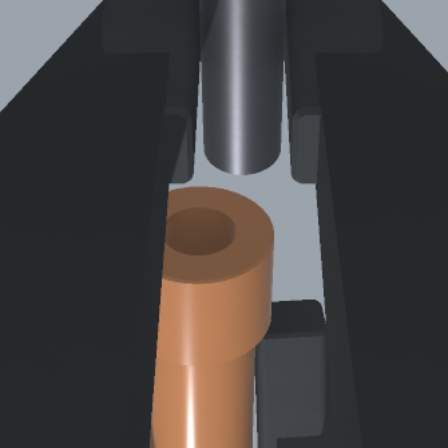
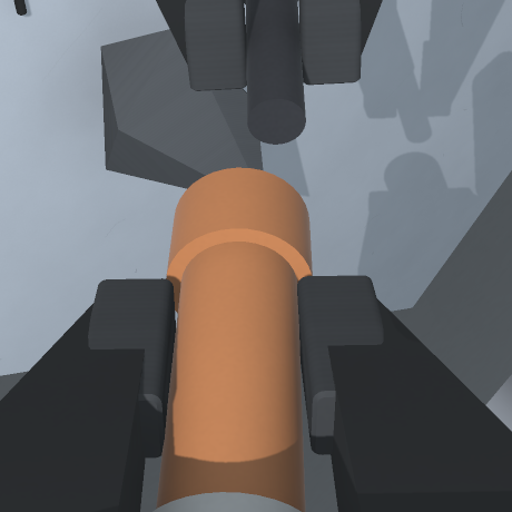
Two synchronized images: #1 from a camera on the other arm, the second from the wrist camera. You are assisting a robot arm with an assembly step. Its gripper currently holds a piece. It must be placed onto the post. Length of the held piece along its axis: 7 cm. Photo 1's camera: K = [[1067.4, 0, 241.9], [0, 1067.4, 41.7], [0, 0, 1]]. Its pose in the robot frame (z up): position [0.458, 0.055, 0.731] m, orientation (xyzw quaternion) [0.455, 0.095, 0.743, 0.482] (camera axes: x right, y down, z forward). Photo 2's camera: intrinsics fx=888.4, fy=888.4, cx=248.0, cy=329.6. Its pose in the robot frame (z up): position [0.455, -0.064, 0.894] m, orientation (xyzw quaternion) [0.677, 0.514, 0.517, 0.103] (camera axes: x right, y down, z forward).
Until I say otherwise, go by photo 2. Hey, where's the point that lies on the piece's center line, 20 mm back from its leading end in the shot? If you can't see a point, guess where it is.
(238, 314)

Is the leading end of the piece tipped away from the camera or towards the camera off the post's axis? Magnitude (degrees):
10.3° away

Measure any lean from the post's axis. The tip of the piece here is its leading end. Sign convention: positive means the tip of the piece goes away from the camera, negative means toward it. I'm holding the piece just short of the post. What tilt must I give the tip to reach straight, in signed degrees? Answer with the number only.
-10.3

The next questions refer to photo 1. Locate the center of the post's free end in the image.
(242, 146)

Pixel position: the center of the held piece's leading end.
(198, 230)

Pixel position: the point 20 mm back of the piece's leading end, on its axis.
(199, 340)

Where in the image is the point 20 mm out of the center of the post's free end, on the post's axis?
(242, 254)

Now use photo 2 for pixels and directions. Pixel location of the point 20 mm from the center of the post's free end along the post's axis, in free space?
(280, 214)

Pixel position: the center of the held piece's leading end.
(241, 224)

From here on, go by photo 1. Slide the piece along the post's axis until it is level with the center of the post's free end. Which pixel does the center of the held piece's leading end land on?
(194, 129)

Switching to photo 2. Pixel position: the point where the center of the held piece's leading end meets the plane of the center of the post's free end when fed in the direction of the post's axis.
(241, 138)

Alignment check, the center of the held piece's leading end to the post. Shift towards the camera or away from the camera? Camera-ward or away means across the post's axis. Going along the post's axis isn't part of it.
towards

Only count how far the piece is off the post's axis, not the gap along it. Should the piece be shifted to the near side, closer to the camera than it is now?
Yes

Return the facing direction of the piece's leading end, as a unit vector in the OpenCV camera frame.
[0.02, -0.69, 0.72]

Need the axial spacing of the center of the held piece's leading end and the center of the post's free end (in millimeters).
18.8

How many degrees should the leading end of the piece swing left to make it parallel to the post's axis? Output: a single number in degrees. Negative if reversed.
1.2

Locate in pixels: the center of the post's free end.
(276, 122)

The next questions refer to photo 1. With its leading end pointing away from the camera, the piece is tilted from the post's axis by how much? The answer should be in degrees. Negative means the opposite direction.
10.3

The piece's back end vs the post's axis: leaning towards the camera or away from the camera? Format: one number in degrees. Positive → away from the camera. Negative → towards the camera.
-10.3
